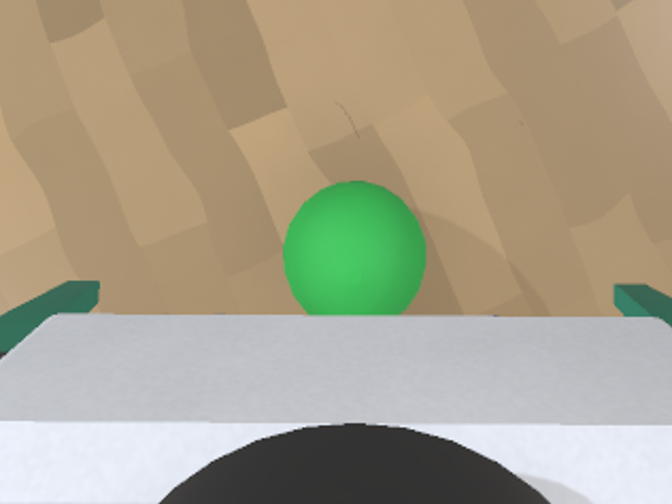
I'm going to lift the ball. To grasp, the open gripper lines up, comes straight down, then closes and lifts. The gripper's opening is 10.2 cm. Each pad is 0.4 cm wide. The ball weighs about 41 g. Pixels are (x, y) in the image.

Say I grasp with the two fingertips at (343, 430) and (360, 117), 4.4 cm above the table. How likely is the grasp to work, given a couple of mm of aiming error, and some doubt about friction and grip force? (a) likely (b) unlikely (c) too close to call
b
